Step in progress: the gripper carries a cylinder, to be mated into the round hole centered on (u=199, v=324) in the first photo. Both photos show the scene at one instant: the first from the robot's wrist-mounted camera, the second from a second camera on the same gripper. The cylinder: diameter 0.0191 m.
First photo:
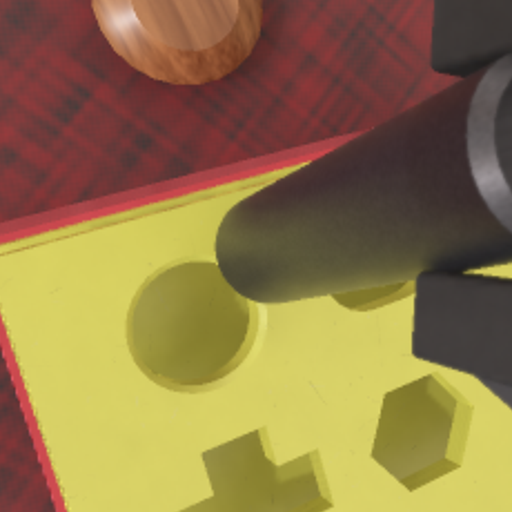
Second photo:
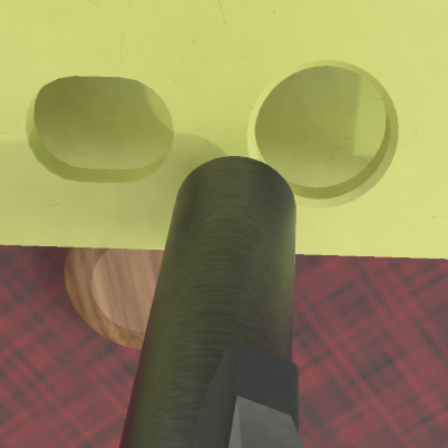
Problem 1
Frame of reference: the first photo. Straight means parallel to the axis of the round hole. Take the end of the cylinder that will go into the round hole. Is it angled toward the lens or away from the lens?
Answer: Away from the lens
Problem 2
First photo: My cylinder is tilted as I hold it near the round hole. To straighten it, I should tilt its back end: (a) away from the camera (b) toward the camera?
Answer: a
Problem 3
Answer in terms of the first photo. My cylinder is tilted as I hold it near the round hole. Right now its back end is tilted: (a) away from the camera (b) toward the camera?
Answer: b
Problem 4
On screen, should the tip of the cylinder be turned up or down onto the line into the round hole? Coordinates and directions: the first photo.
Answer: up
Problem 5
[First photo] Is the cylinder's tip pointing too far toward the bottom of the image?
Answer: Yes
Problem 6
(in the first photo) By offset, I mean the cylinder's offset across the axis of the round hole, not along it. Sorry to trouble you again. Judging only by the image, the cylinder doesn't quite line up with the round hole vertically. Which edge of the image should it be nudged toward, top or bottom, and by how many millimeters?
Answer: Bottom, 16 mm
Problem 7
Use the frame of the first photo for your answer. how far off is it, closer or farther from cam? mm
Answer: farther, 5 mm
